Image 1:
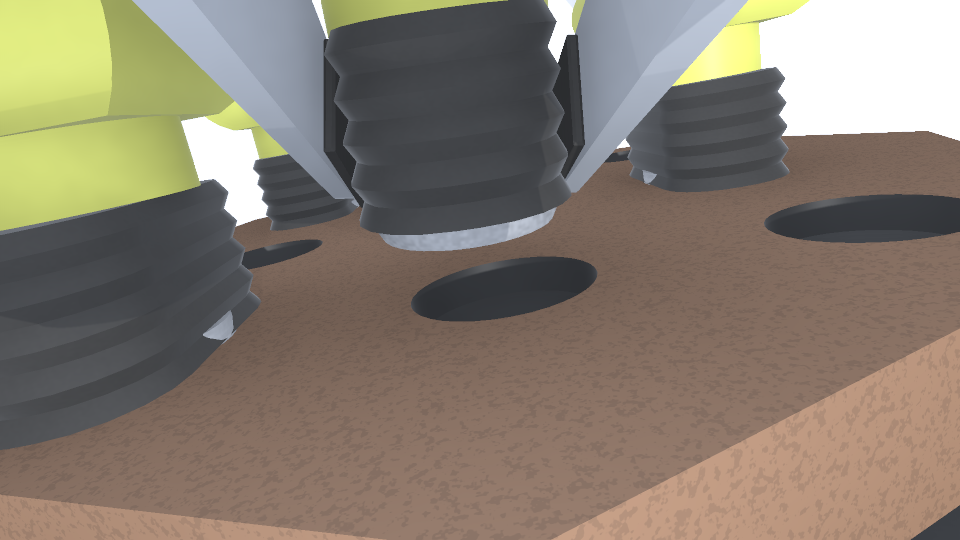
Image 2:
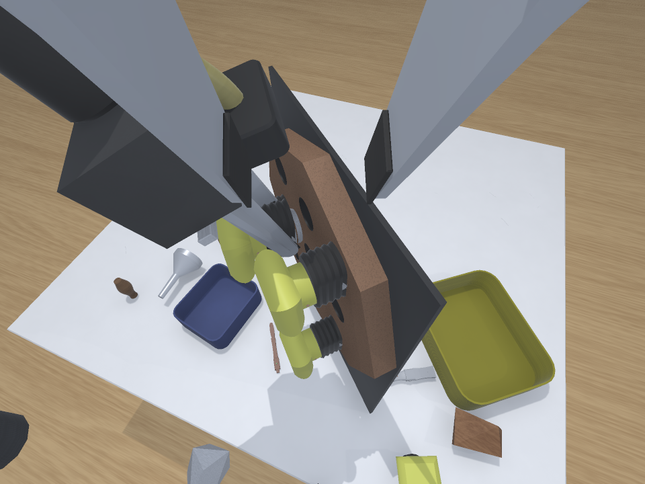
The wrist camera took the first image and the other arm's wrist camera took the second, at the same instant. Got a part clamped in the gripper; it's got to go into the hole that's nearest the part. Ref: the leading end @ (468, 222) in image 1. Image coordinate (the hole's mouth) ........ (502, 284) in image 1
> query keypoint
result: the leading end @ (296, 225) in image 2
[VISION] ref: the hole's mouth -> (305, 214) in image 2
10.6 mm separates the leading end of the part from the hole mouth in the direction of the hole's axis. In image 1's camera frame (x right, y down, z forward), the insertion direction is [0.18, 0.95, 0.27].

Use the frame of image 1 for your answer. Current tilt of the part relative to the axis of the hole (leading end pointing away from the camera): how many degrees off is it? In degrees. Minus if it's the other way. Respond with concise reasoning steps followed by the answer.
If it were straight, the part would be seen about 79° from end-on
It's seen about 75° from end-on
Its back end leans 79 - 75 = 4° closer to the camera, so its leading end points farther from the camera
So: 4

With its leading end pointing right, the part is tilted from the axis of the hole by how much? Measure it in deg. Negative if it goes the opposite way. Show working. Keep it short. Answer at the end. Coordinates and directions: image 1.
Leading end at (468, 222)
30 mm back along its center line: (440, 38)
If it were straight, that would be at (433, 41)
The difference has a component of 8.3 px right
At about 6.33 px/mm, that's 8.3 / 6.33 = 1.3 mm
Its back end leans asin(1.3 / 30) = 2° that way, so its leading end points left
So: -2

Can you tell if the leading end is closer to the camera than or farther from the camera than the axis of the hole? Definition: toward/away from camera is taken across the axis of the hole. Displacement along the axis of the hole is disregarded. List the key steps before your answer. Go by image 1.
Image 1: leading end at (468, 222), hole at (502, 284)
Image 2: leading end at (296, 225), hole at (305, 214)
Let g be the gap along the axis, d the offset away from image 1's camera, and s the offset to the right in image 1
s ≈ -3.9 mm
In image 1 it looks 11.6 mm out along the axis: 0.96 g + 0.3 d + 0.01 s = 11.6
In image 2 it looks 6.2 mm across the axis (down is positive): 0.61 d - 0.79 s = 6.2
Solving: g = 10.5 mm, d = 5.1 mm
So: Farther
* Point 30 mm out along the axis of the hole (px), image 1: (470, 104)
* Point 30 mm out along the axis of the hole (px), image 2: (273, 226)
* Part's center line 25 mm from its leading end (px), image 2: (269, 233)
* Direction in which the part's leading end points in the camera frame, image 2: [0.92, -0.28, 0.26]
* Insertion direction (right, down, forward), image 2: [0.91, -0.36, 0.22]
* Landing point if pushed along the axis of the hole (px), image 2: (308, 221)
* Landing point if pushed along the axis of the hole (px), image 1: (479, 280)

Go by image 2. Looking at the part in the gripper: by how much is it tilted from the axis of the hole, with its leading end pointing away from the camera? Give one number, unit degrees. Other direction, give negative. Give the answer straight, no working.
2

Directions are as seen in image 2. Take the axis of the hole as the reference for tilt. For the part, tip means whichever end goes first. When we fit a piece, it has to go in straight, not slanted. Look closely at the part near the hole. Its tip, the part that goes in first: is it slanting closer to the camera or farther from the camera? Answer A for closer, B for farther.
B
